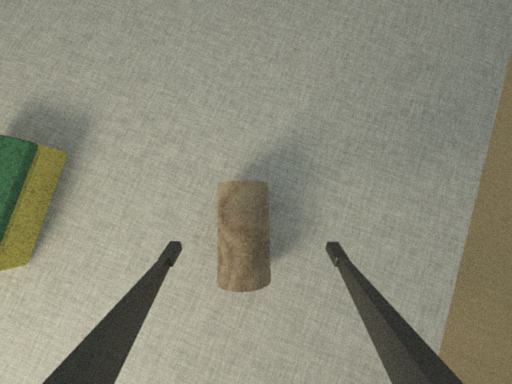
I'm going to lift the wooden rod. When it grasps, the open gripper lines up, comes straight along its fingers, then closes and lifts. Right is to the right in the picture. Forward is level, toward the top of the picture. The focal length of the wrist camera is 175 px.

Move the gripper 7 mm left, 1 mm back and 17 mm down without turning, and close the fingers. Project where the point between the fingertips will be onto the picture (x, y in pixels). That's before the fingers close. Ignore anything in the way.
(244, 242)

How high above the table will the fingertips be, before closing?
33 mm

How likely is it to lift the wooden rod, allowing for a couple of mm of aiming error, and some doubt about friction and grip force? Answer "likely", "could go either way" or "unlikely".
could go either way

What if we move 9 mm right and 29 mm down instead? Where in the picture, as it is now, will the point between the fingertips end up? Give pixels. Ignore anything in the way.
(265, 238)

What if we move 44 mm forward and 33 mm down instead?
(254, 184)

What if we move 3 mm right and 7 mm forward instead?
(258, 234)

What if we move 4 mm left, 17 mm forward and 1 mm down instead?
(247, 217)

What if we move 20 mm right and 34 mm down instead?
(278, 237)

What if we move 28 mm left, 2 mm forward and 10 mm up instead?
(204, 244)

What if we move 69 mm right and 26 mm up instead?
(396, 255)

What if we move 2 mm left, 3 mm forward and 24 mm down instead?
(251, 235)
